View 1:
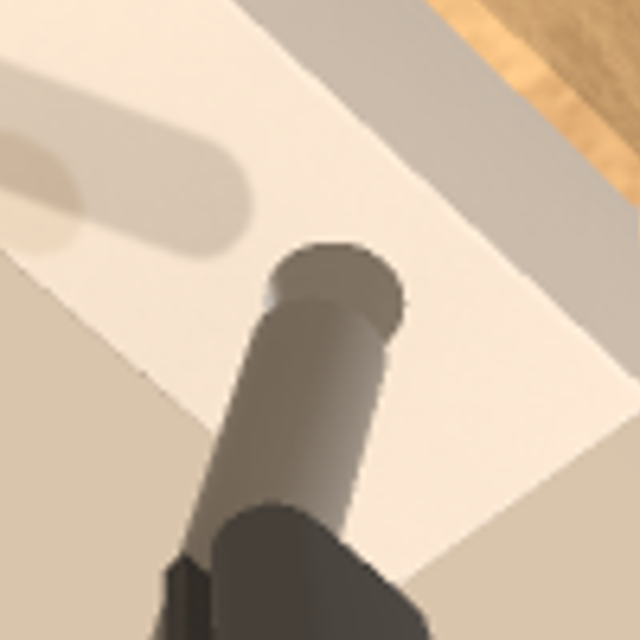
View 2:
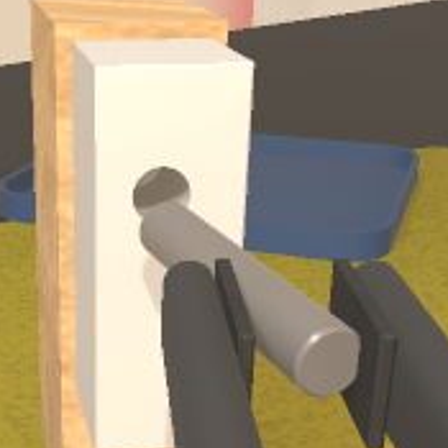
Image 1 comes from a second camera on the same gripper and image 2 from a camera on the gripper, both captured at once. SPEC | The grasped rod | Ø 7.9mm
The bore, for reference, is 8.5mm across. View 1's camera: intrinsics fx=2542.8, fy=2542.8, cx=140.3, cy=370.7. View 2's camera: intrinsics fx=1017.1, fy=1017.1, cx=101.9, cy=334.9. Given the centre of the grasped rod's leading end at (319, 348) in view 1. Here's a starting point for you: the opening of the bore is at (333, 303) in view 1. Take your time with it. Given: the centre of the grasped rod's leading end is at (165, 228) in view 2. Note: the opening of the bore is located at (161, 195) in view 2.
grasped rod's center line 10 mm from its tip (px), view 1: (285, 463)
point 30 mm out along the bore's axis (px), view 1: (302, 612)
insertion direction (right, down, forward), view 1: [0.12, -0.54, 0.83]
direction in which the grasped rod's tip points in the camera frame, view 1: [0.24, -0.62, 0.74]
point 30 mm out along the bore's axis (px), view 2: (215, 268)
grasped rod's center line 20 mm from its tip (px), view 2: (228, 279)
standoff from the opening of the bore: 8.8 mm
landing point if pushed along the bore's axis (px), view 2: (152, 208)
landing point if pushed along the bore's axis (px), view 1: (328, 270)
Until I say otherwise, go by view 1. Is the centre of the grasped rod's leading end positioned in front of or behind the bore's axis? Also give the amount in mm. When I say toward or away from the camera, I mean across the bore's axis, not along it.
2.3 mm in front
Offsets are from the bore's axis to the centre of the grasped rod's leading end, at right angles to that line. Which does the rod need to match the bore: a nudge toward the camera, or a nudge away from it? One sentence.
It needs a nudge away from the camera.
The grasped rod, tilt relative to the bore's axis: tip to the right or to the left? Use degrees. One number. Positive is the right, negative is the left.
7
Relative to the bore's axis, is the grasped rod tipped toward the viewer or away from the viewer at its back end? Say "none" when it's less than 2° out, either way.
away
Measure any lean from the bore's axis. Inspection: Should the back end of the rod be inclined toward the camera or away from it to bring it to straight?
The back end should be inclined 7° toward the camera.
